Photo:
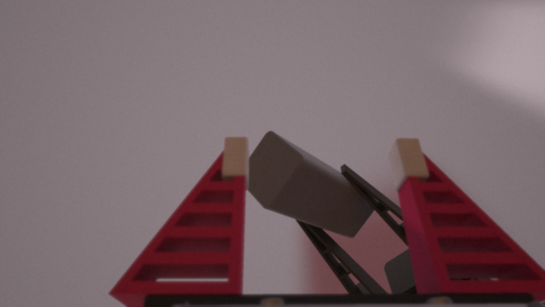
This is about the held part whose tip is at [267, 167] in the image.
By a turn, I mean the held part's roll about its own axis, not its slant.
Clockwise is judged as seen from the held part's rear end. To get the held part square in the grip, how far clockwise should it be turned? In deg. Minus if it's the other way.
-20
